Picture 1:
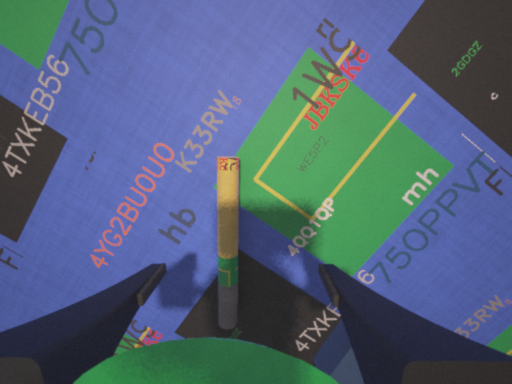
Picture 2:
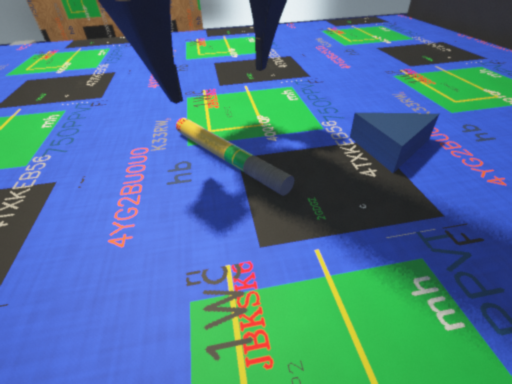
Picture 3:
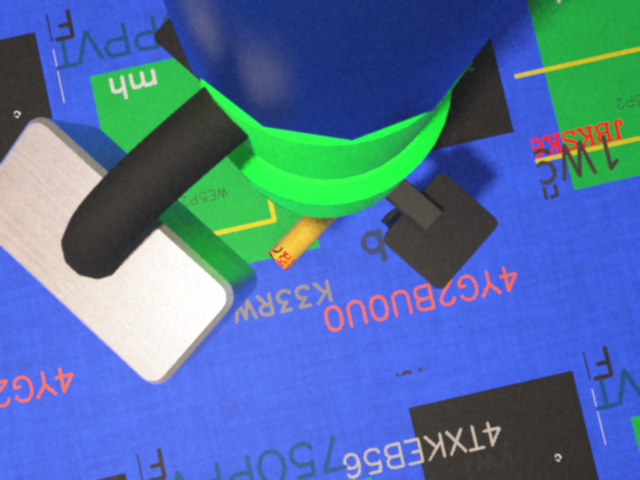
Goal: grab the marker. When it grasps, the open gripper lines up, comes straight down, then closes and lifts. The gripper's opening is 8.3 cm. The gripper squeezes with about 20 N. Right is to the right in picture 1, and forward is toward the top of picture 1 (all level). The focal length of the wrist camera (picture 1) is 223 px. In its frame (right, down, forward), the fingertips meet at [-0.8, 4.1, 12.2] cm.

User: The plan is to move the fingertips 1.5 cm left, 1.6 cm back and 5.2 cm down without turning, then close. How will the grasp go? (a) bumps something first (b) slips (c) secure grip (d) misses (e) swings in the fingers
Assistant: c

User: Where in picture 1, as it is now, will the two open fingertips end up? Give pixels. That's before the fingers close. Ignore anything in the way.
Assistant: [175, 248] and [280, 248]

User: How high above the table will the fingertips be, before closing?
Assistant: 0.7 cm

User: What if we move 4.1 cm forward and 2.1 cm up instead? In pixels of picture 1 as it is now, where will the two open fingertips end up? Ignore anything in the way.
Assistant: [137, 208] and [337, 207]

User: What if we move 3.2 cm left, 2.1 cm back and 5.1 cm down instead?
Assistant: [155, 255] and [259, 255]
